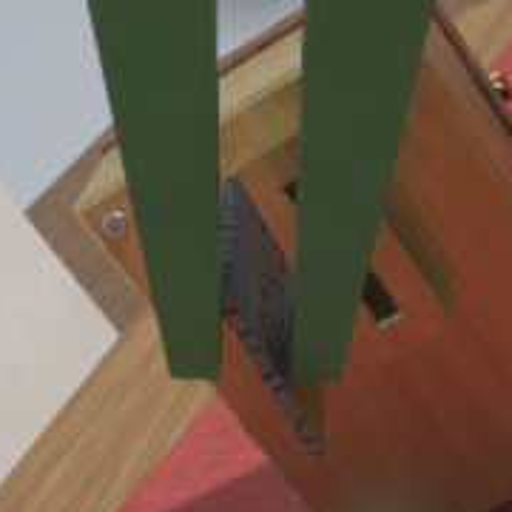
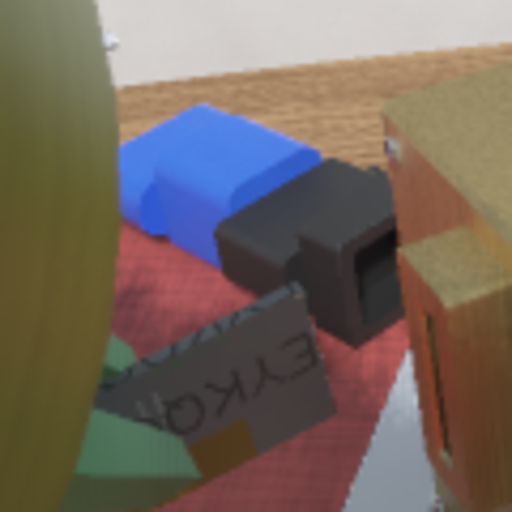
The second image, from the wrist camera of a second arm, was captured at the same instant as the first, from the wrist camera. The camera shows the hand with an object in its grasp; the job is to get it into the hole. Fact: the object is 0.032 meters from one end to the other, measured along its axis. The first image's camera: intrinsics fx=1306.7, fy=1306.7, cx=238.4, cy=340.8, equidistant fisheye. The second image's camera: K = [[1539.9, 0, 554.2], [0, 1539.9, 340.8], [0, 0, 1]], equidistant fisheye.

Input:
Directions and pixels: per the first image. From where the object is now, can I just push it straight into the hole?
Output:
Not yet. Swing the object's back end 7 degrees left, pivoting on its leading end. Twist it 8 degrees counterclockwise, as seen from its back end. Shift the object 9.7 mm right and 5.3 mm away from the camera. Then push it straight in.
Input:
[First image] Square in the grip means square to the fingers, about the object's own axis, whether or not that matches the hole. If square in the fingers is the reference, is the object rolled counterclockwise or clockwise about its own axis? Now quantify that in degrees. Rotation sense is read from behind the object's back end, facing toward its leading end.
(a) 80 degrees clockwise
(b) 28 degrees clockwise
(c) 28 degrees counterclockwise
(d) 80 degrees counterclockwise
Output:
c
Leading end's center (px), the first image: (272, 248)
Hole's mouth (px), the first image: (342, 253)
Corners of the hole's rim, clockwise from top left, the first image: (282, 190), (303, 178), (399, 313), (378, 325)
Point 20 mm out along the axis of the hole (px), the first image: (331, 317)
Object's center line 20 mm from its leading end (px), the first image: (272, 326)
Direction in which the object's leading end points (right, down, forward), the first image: [0.02, -0.53, 0.85]
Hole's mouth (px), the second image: (435, 387)
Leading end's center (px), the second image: (317, 349)
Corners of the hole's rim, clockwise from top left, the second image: (419, 305), (430, 319), (450, 465), (439, 450)
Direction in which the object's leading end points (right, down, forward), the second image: [0.83, -0.45, 0.33]
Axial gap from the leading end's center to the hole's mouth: 14.3 mm
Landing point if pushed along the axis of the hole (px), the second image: (417, 313)
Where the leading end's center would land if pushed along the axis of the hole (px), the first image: (284, 206)
